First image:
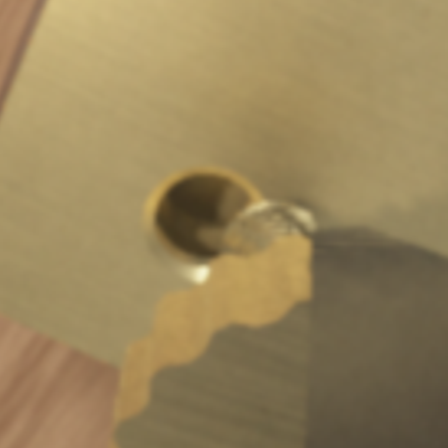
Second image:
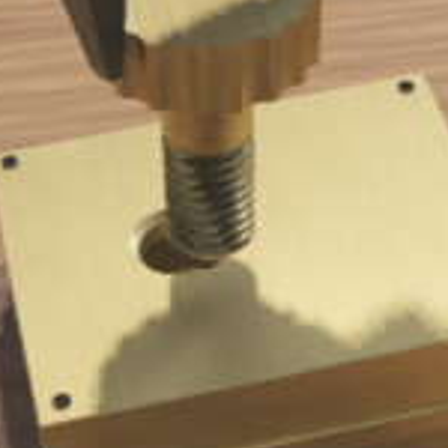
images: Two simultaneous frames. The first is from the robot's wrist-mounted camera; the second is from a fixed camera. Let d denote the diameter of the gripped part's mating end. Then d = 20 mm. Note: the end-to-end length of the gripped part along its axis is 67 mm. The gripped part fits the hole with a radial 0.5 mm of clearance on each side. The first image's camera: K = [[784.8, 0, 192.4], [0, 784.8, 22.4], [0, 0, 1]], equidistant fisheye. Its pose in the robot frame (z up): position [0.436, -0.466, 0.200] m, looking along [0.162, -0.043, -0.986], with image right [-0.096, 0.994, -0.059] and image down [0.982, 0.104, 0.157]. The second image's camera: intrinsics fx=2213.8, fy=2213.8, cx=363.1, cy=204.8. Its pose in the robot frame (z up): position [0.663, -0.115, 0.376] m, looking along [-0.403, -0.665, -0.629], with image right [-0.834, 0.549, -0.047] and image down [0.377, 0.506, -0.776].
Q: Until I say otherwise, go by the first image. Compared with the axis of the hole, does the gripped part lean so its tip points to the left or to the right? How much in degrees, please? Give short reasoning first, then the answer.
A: Tip at [273, 249]
30 mm back along its center line: [291, 328]
If it were straight, that would be at [279, 335]
The difference has a component of 11.7 px to the right
At about 6.73 px/mm, that's 11.7 / 6.73 = 1.7 mm
Its tail end leans asin(1.7 / 30) = 3° that way, so its tip points to the left
So: left, 3°
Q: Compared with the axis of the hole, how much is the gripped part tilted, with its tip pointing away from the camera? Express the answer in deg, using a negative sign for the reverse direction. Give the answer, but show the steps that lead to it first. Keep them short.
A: If it were straight, the gripped part would be seen about 26° from end-on
It's seen about 24° from end-on
Its tail end leans 26 - 24 = 2° nearer to the camera, so its tip points further from the camera
So: 2
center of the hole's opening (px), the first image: [205, 225]
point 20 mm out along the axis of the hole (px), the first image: [200, 272]
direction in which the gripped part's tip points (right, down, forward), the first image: [0.00, -0.12, 0.99]
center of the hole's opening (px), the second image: [182, 239]
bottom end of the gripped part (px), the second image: [211, 231]
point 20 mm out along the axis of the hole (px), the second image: [173, 169]
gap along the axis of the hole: 10.2 mm
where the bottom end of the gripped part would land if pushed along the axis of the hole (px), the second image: [215, 267]
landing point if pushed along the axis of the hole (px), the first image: [271, 227]
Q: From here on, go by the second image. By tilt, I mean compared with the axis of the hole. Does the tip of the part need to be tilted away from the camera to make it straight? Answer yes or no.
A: no
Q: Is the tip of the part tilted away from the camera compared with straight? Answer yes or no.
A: yes
